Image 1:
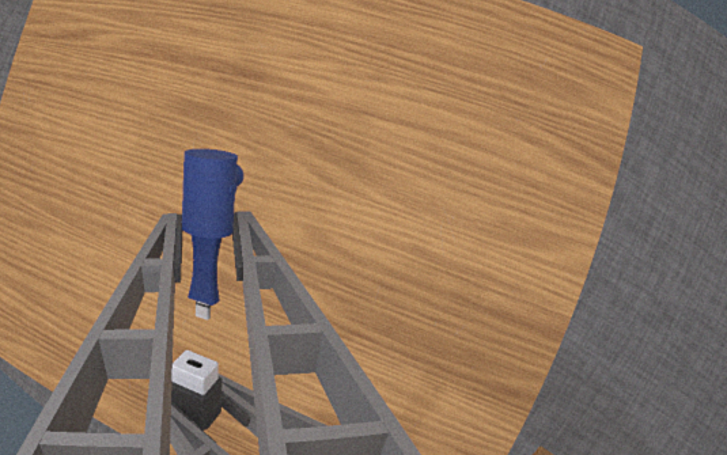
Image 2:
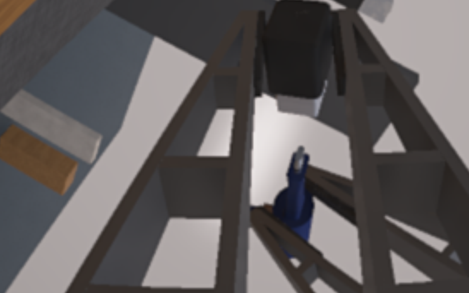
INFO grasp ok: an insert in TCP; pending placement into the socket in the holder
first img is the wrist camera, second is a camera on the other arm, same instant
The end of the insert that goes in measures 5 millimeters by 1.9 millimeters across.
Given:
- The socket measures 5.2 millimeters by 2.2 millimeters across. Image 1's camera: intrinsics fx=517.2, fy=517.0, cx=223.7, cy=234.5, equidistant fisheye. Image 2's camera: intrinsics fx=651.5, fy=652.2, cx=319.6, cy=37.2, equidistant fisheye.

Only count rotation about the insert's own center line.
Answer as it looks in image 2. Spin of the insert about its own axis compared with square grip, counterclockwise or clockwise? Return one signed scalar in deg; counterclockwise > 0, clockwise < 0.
31
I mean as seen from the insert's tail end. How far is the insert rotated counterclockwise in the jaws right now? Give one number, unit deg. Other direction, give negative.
-31
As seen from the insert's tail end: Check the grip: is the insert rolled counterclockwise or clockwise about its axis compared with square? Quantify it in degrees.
clockwise, 31°
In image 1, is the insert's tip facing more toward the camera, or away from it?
away
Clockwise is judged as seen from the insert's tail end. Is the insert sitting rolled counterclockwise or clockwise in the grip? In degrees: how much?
clockwise, 31°
